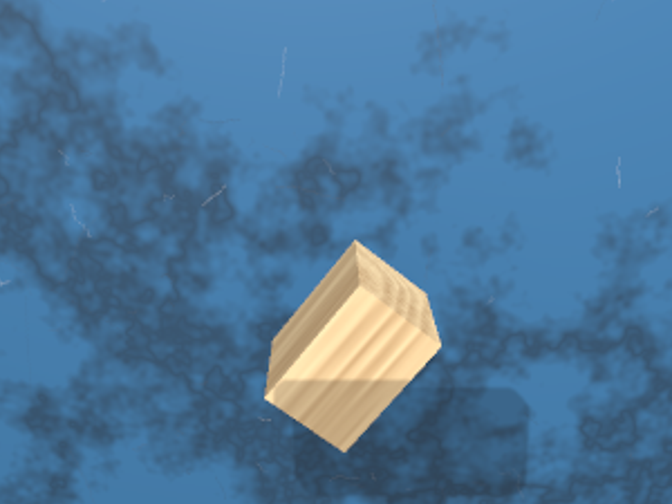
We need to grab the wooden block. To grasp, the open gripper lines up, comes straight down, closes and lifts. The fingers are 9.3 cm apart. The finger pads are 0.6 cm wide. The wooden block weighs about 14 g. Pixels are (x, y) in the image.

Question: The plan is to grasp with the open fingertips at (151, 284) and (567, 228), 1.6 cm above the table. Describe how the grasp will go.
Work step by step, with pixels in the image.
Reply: Way in: clear.
The fingers overlap it by 1.6 cm from their tips.
They meet a corner or a slope.
That's too steep for friction to hold.
Answer: It slips out as the fingers close.
